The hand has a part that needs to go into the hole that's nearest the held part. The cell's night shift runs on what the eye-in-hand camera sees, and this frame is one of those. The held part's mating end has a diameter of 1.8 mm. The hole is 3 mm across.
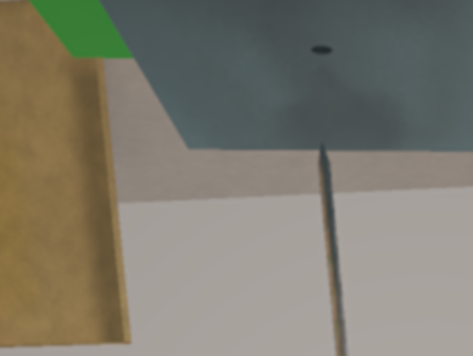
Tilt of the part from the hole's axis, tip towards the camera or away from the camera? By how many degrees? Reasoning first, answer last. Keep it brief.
Tip at (321, 143)
20 mm back along its center line: (335, 286)
If it were straight, that would be at (328, 289)
The difference has a component of 2.2 px towards the camera
At about 0.84 px/mm, that's 2.2 / 0.84 = 2.6 mm
Its back end leans asin(2.6 / 20) = 7° that way, so its tip points away from the camera
Answer: Away, 7°
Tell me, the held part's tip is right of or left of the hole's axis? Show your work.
Tip at (321, 143), hole at (321, 50)
Gap along the axis ≈ 12.0 mm
Pushed straight in, it lands at (317, 49)
Its miss has a component of 4.3 px left
Scale that way ≈ 7.17 px/mm
Offset = 4.3 / 7.17 = 0.6 mm
Answer: Left
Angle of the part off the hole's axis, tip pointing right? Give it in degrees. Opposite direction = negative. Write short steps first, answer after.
Tip at (321, 143)
20 mm back along its center line: (335, 286)
If it were straight, that would be at (328, 289)
The difference has a component of 6.6 px right
At about 6.81 px/mm, that's 6.6 / 6.81 = 1.0 mm
Its back end leans asin(1.0 / 20) = 3° that way, so its tip points left
Answer: -3
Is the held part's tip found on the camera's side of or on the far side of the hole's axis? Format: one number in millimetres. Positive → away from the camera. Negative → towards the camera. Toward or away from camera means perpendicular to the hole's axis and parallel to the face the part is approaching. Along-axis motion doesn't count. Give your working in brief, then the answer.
Tip at (321, 143), hole at (321, 50)
Gap along the axis ≈ 12.0 mm
Pushed straight in, it lands at (317, 49)
Its miss has a component of 0.3 px towards the camera
Scale that way ≈ 2.91 px/mm
Offset = 0.3 / 2.91 = 0.1 mm
Answer: -0.1
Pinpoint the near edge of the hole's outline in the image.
(321, 45)
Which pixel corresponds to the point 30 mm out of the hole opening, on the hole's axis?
(332, 275)
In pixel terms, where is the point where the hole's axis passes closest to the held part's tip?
(326, 143)
